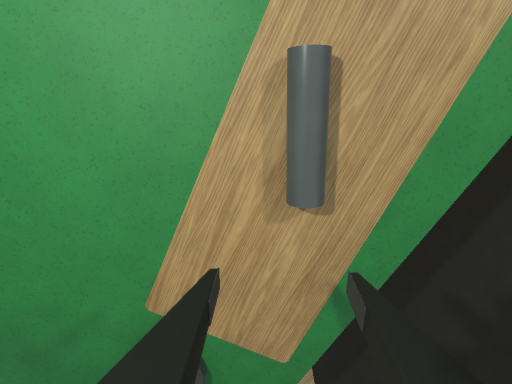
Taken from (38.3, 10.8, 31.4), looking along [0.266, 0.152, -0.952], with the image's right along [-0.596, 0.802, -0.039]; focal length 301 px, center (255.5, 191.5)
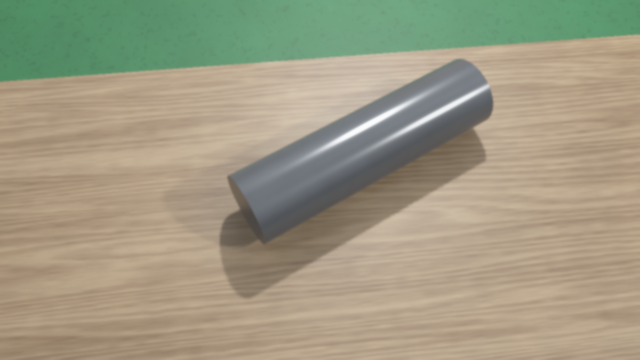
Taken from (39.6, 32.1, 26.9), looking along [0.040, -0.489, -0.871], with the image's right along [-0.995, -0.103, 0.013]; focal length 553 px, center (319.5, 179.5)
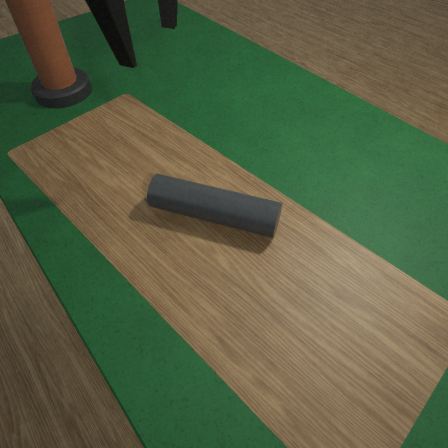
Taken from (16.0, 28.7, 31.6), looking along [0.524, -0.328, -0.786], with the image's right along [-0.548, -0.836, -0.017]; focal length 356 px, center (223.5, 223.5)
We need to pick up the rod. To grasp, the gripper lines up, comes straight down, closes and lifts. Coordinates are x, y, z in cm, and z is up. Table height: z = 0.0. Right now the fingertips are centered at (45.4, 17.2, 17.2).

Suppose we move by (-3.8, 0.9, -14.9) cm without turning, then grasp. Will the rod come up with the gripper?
Yes.

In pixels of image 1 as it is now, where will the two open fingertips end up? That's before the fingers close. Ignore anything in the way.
(272, 170) and (342, 171)

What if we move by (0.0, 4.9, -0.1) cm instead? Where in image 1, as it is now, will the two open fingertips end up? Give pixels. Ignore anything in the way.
(290, 322) and (411, 326)

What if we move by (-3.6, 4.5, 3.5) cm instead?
(342, 323) and (507, 329)

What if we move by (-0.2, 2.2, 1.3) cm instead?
(253, 312) and (389, 317)

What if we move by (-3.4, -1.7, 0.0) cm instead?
(231, 214) and (368, 217)

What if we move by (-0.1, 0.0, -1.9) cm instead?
(225, 258) and (340, 261)

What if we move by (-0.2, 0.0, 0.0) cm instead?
(222, 274) and (350, 278)

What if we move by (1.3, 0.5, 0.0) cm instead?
(214, 299) and (338, 303)
